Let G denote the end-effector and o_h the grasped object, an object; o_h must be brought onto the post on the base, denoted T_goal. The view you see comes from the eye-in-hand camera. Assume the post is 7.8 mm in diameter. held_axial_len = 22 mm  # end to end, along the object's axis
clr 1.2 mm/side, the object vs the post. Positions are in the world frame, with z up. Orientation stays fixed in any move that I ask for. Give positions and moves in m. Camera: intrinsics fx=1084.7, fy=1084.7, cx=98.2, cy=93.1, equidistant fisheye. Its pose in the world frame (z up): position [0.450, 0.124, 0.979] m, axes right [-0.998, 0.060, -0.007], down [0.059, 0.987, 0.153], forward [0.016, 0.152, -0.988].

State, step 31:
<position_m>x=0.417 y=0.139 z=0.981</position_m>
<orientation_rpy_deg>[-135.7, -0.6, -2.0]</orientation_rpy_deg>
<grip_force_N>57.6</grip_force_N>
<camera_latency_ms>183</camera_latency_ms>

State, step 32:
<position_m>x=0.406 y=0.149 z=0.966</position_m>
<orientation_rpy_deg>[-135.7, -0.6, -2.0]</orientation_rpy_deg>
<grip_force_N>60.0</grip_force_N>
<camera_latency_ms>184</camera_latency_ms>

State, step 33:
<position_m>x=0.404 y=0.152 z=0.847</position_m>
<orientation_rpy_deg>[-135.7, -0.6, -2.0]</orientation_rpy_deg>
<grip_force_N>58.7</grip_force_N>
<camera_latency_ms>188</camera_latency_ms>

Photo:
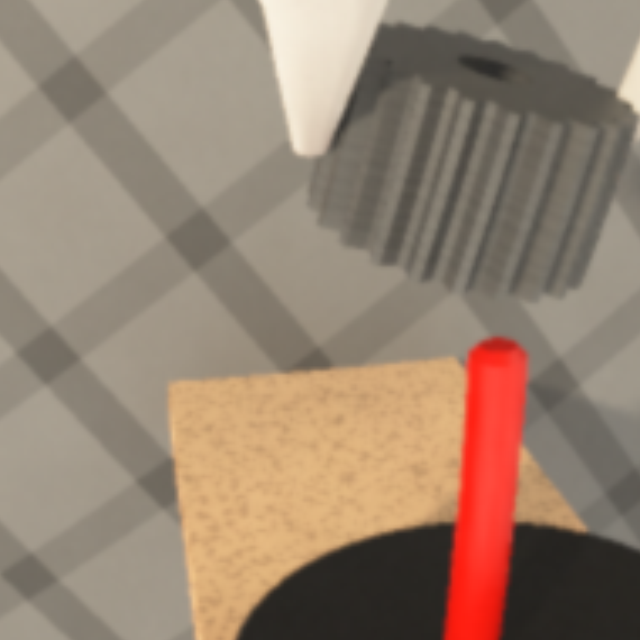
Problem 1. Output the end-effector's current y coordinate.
0.152 m
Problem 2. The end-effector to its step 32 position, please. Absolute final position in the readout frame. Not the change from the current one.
x=0.406 y=0.149 z=0.966
